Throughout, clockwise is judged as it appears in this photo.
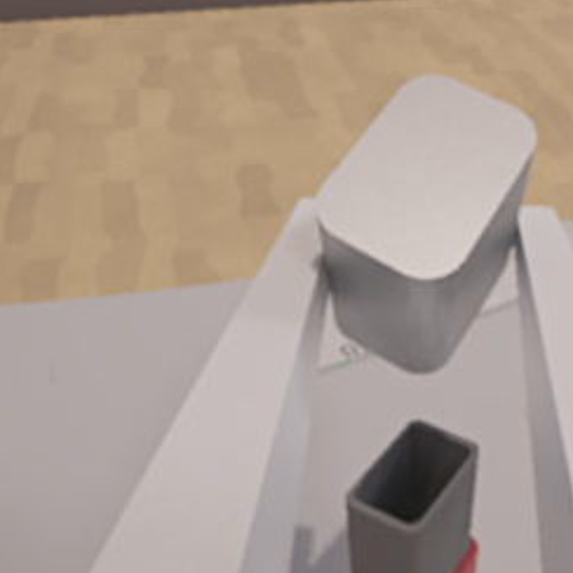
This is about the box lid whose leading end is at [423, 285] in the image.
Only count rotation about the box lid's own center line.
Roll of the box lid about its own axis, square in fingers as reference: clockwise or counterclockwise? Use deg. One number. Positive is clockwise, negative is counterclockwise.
29
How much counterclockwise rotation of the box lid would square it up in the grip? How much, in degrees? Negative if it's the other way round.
29
